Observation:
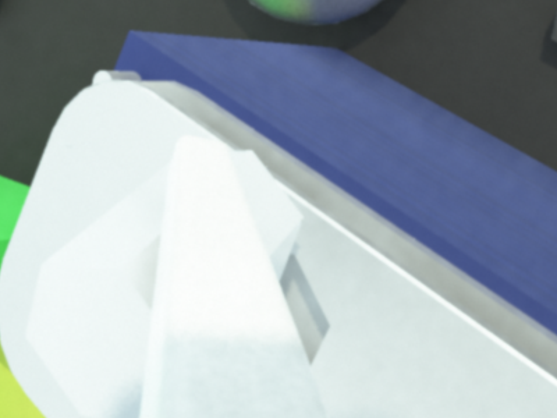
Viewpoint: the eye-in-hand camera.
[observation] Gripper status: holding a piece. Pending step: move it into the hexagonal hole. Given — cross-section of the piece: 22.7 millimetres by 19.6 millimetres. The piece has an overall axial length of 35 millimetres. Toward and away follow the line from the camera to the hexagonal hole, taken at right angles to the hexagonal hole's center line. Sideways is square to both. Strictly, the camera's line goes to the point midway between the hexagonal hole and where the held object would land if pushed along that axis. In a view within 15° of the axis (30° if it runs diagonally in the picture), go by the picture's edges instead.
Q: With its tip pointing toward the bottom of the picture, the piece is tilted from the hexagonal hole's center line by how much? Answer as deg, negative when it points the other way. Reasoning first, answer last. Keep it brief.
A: Tip at (230, 214)
30 mm back along its center line: (121, 324)
If it were straight, that would be at (85, 236)
The difference has a component of 92.9 px toward the bottom of the picture
At about 8.66 px/mm, that's 92.9 / 8.66 = 10.7 mm
Its back end leans asin(10.7 / 30) = 21° that way, so its tip points toward the top of the picture
So: -21

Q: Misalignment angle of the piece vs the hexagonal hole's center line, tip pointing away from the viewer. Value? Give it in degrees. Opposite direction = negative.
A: 2

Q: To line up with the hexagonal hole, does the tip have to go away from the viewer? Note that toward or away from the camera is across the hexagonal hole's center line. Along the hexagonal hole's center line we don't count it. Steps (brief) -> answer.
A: Tip at (230, 214), hexagonal hole at (265, 315)
Gap along the axis ≈ 13.7 mm
Pushed straight in, it lands at (282, 207)
Its miss has a component of 43.7 px toward the viewer
Scale that way ≈ 5.3 px/mm
Offset = 43.7 / 5.3 = 8.2 mm
So: yes

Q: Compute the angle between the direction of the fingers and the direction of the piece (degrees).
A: 31

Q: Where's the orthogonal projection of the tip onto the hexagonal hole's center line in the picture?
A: (212, 331)

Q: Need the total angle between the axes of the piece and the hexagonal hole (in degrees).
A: 21

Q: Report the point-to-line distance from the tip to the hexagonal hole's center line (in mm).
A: 17.4
